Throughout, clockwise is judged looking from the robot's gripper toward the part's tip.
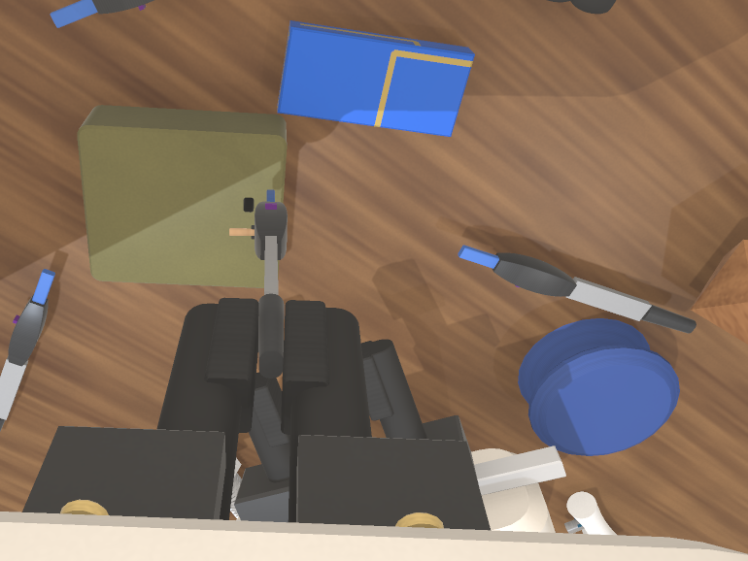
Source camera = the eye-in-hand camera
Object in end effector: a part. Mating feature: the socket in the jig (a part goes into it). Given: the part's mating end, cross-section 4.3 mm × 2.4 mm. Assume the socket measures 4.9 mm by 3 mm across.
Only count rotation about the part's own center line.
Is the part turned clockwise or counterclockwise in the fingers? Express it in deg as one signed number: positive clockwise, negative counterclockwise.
0
